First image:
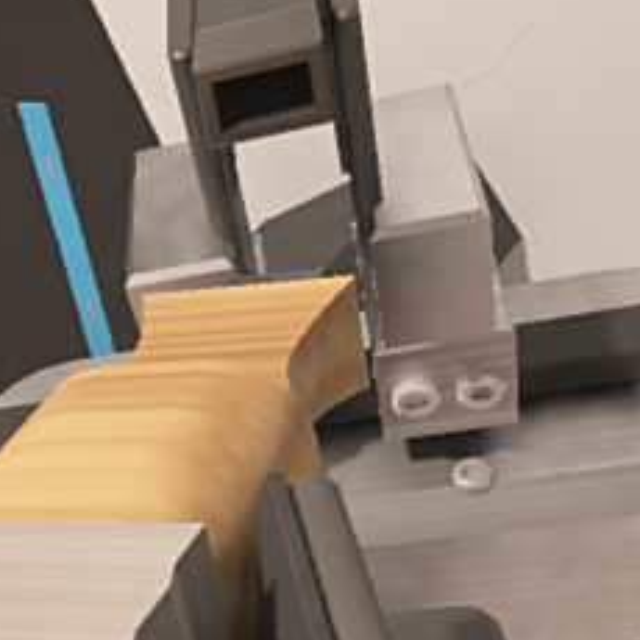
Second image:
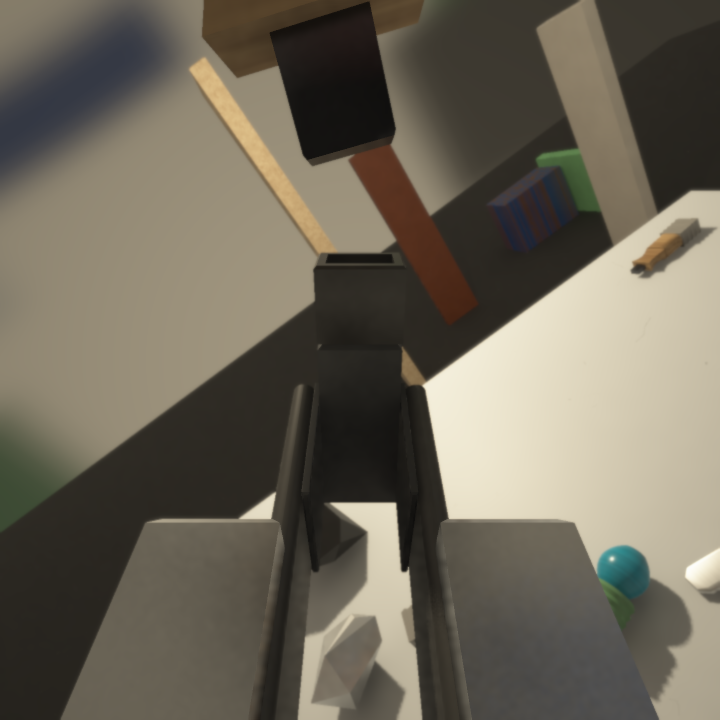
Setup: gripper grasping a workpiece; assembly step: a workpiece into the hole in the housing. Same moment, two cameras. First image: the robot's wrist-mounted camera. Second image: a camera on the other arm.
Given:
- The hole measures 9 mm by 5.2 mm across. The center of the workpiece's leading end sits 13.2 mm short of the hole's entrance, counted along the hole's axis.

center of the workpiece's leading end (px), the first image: (282, 295)
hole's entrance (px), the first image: (263, 97)
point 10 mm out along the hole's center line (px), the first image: (265, 139)
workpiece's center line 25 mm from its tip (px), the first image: (199, 421)
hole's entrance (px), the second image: (360, 258)
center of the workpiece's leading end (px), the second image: (350, 151)
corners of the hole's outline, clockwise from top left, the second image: (327, 254), (392, 254), (394, 263), (325, 263)
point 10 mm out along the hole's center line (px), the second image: (360, 178)
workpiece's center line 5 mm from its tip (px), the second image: (336, 92)
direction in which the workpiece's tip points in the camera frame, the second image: [0.25, 0.92, 0.29]
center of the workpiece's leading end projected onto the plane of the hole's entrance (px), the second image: (352, 289)
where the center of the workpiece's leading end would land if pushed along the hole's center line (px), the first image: (278, 230)
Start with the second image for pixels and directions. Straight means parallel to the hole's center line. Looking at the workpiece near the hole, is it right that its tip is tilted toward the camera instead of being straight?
Yes
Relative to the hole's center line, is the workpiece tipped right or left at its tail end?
left
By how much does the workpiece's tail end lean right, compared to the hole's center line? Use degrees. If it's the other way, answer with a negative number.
-14
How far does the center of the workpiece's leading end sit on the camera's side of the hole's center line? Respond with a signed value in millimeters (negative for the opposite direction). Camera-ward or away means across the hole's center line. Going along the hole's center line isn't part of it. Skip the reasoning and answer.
+13.8
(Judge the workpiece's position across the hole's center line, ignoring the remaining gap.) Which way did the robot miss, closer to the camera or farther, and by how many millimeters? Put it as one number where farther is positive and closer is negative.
-13.8 mm
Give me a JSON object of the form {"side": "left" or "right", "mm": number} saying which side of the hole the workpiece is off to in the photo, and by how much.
{"side": "left", "mm": 1.0}
